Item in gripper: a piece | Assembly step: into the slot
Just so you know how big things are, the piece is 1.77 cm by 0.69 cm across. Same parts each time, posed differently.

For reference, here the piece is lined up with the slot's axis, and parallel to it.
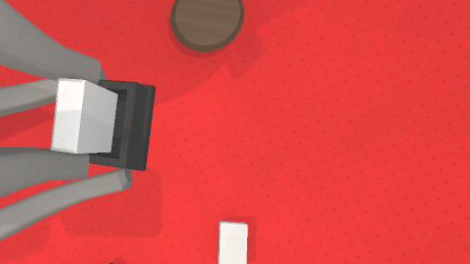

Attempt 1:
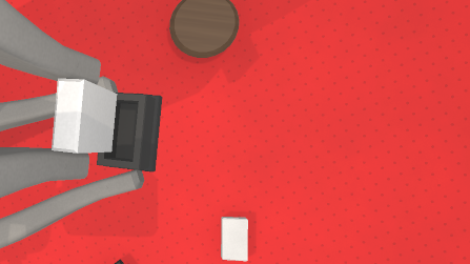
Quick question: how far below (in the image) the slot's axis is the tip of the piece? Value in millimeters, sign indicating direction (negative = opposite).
-1.8

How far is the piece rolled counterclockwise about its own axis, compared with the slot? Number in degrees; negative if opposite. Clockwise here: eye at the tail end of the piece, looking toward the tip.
0

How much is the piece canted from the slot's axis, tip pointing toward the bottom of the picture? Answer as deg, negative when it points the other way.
0
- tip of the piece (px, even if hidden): [104, 122]

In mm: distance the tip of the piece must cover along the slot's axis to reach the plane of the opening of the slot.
Can't tell exactly from nearly end-on: about 10 to 26 mm. A side view would help.

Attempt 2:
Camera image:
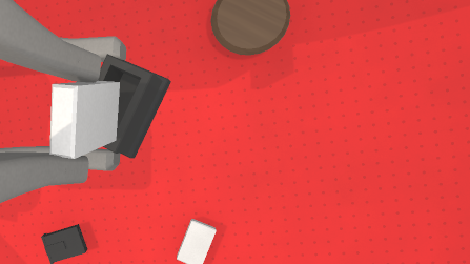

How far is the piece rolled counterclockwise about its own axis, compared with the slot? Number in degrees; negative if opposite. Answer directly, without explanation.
19

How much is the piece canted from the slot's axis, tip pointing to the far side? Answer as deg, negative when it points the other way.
-2
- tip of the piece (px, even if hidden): [108, 110]
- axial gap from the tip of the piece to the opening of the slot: 1.7 mm

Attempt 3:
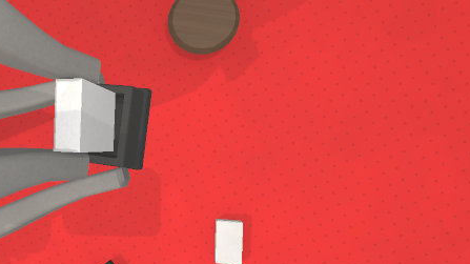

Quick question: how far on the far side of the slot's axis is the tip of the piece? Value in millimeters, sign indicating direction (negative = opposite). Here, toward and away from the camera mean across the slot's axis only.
-2.8

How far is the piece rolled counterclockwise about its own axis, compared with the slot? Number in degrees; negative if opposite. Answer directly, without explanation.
5

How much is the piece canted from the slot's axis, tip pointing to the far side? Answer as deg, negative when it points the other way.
0
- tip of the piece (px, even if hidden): [104, 122]
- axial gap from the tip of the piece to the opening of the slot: 10.4 mm

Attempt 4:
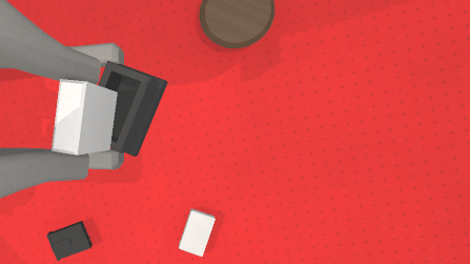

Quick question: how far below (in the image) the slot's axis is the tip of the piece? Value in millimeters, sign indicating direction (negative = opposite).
4.8

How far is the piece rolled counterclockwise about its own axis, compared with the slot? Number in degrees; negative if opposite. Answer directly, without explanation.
15

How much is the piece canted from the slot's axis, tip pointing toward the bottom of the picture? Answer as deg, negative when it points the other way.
0
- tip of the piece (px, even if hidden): [103, 120]
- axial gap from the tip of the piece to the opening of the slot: 10.8 mm

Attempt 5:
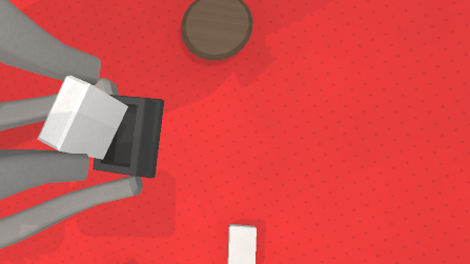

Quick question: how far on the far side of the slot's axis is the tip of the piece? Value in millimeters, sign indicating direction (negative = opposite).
-1.1

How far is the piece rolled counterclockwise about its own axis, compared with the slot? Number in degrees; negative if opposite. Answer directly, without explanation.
-18

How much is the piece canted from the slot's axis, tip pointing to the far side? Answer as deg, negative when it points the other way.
-3
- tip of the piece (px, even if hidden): [106, 128]
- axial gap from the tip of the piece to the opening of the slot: 16.6 mm

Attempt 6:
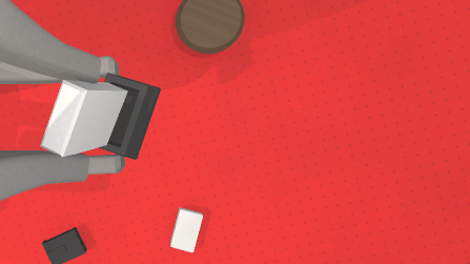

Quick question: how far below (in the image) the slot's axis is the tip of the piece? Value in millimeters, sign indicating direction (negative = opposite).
0.9

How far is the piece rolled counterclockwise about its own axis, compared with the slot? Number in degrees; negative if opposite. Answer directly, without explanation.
-5

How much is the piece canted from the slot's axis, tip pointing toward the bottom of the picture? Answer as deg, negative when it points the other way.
-5
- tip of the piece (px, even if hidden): [108, 114]

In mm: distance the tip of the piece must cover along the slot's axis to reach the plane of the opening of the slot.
Can't tell exactly from nearly end-on: about 11 to 27 mm. A side view would help.

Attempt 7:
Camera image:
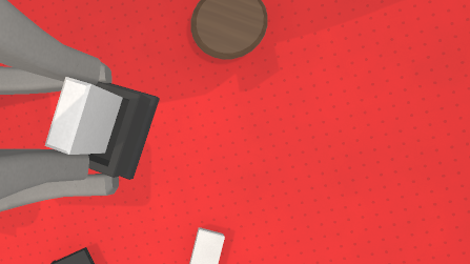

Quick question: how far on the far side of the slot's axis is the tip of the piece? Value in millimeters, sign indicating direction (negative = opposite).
-0.2

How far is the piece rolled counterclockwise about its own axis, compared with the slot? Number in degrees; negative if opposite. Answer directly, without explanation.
0

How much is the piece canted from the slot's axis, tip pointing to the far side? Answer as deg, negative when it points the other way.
0
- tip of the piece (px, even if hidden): [104, 122]
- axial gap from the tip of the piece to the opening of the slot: 0.2 mm
